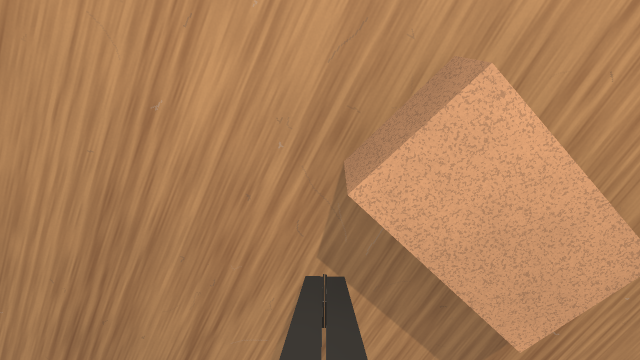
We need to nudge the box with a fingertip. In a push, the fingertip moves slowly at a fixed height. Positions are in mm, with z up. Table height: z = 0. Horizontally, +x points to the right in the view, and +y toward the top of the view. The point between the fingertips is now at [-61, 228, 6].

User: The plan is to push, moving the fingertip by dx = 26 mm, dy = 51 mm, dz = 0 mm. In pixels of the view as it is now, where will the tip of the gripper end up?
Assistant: [397, 171]

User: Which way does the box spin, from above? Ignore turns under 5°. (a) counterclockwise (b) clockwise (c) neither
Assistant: b
